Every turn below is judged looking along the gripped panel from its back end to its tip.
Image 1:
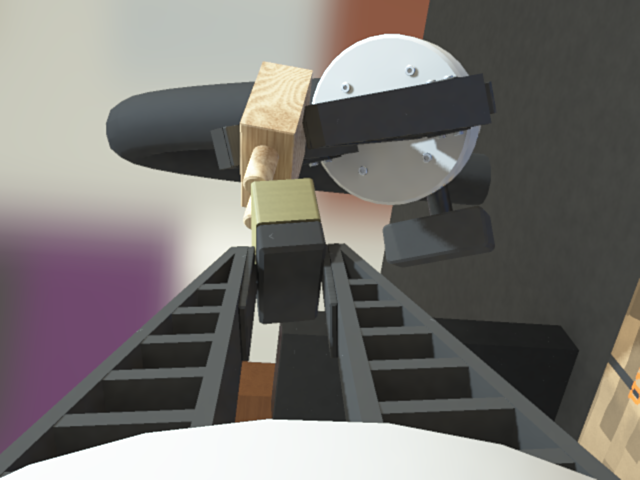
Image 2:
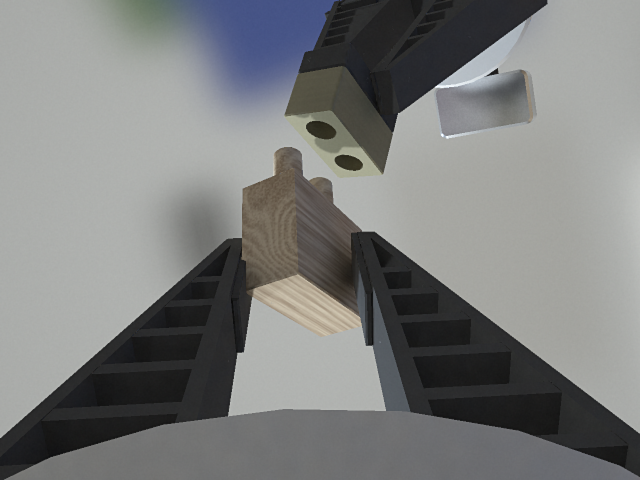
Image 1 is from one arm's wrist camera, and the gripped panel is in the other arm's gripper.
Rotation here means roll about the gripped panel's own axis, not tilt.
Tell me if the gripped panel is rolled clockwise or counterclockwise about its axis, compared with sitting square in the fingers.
Counterclockwise

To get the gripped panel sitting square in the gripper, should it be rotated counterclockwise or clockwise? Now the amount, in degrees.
30° clockwise

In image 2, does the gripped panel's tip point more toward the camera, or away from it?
Away
